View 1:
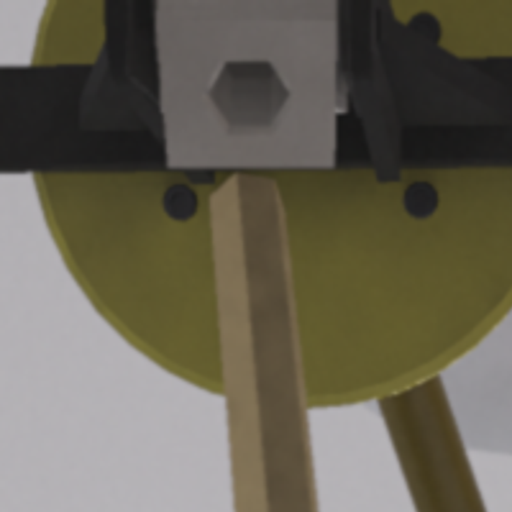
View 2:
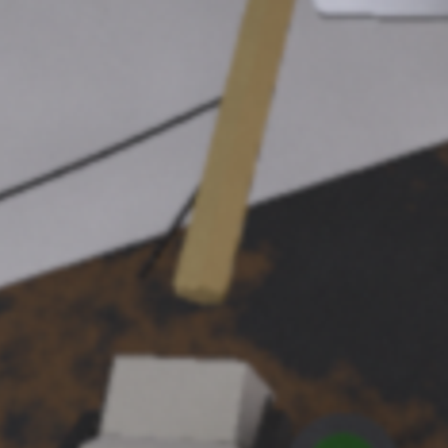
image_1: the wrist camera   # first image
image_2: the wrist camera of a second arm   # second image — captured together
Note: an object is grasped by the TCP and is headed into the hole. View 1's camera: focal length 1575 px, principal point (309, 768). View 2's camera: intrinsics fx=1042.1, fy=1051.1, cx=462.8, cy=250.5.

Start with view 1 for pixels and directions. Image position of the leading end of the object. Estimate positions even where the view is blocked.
(246, 201)
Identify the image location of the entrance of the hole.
(248, 97)
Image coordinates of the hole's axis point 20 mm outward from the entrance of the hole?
(244, 223)
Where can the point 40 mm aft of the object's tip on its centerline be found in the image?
(276, 507)
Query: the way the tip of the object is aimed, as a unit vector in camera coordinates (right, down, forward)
[-0.08, -0.84, 0.53]
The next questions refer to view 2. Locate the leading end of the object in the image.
(199, 295)
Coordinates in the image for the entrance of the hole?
(198, 376)
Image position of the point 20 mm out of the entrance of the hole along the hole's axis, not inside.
(221, 241)
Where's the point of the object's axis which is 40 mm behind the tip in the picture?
(262, 40)
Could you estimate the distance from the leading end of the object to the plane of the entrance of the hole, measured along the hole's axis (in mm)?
10 mm
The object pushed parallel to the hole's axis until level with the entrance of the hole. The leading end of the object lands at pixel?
(186, 366)
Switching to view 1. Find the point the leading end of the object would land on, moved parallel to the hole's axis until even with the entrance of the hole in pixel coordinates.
(249, 141)
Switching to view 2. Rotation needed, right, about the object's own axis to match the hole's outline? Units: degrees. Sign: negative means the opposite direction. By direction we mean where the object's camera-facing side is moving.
+15.9
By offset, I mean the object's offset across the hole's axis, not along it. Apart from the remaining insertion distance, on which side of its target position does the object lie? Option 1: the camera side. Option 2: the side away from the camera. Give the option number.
1
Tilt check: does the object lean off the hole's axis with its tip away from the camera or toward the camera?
Away
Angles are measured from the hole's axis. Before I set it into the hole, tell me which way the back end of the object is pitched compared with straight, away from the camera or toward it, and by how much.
Toward the camera by 3.7°
